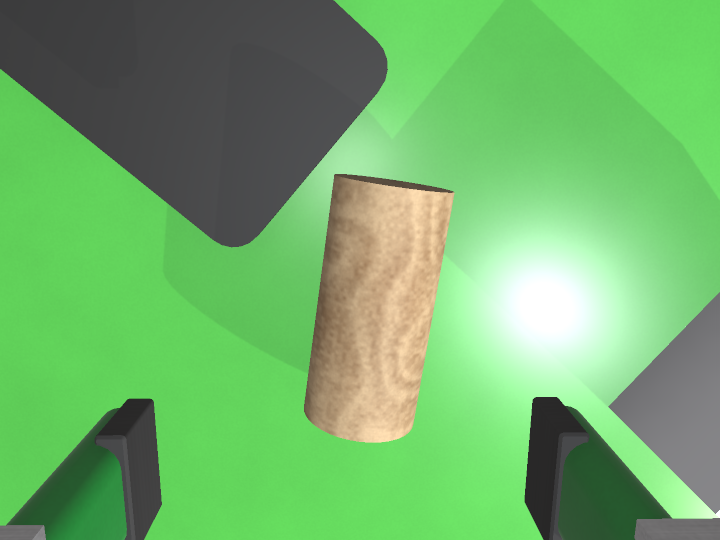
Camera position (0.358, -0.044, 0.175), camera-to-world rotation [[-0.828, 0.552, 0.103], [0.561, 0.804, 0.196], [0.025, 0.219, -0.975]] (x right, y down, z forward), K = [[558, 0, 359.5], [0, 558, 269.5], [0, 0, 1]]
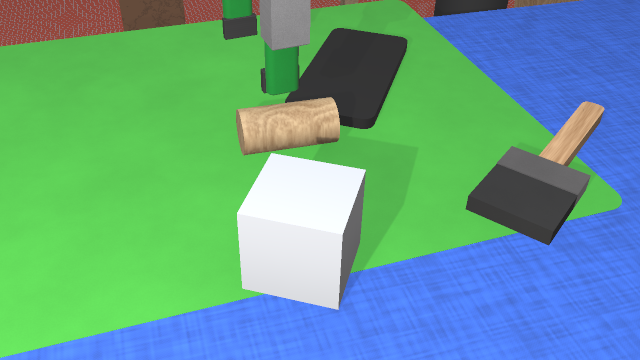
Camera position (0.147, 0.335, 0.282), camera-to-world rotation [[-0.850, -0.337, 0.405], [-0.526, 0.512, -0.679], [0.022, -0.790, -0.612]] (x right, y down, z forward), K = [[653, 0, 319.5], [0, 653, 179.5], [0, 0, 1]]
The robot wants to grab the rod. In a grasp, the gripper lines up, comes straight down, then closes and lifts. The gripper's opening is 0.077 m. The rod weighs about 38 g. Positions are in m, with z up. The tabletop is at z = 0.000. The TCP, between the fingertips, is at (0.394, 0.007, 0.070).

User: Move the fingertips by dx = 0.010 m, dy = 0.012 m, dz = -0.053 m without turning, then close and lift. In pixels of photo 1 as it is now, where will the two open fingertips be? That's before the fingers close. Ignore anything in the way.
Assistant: (215, 404) and (465, 403)

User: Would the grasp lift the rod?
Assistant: Yes

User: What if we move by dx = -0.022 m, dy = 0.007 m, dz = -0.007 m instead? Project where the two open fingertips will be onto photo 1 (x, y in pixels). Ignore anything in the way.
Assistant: (269, 406) and (618, 404)
